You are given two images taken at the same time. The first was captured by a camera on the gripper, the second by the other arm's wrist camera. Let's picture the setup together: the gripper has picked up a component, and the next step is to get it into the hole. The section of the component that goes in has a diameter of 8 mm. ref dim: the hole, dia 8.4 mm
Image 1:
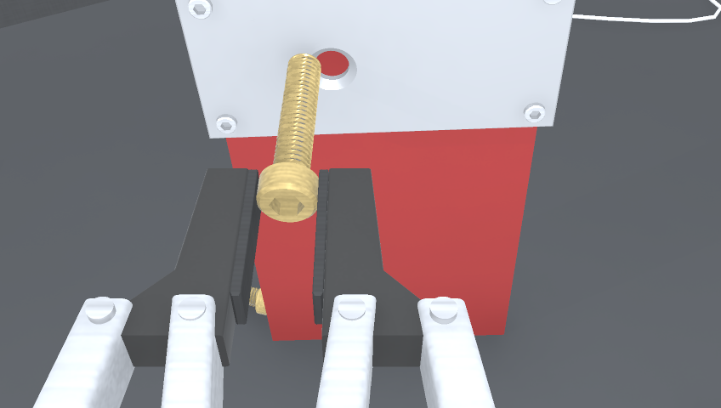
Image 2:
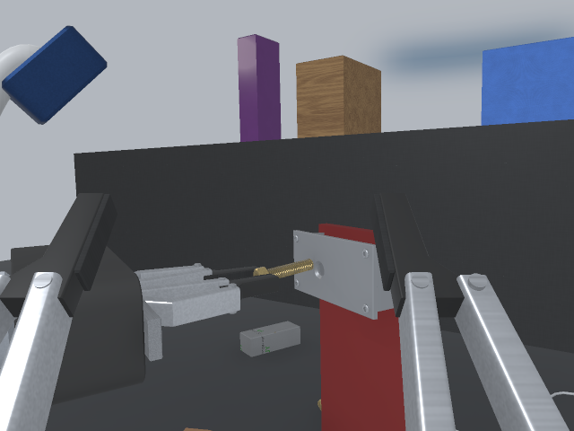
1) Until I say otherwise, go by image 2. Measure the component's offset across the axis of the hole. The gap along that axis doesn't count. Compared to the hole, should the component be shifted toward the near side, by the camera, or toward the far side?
Toward the near side, 4.9 mm.

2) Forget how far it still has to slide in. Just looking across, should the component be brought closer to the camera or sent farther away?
closer
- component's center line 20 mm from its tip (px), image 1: (296, 127)

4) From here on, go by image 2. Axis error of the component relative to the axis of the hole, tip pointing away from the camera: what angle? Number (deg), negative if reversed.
-4

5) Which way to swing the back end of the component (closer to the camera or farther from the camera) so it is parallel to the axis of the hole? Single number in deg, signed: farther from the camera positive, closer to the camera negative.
-4
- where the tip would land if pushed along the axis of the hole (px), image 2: (314, 263)
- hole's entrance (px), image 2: (319, 269)

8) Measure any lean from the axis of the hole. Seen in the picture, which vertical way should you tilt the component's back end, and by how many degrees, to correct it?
Up, 5°

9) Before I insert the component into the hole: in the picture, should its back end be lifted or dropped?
Lifted
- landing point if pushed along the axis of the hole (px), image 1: (305, 58)
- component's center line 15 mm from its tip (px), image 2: (292, 268)
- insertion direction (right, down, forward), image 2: [0.86, -0.07, 0.51]

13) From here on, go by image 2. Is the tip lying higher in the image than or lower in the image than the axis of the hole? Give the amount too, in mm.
4.7 mm higher

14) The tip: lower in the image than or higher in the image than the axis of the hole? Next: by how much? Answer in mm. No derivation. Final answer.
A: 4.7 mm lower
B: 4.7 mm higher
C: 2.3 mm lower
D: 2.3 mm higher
B
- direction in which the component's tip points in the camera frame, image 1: [0.04, -0.79, 0.62]
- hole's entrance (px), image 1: (331, 69)
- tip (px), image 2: (310, 264)
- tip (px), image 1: (304, 65)

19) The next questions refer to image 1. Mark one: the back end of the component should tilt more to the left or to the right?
right

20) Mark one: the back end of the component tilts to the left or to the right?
left
